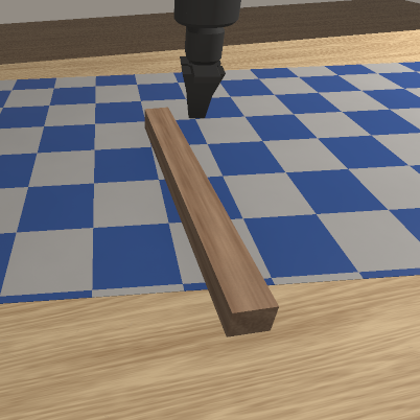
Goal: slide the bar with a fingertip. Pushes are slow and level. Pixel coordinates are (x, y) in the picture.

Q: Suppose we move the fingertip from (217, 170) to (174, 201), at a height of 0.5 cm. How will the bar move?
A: It slides along with almost no turn.
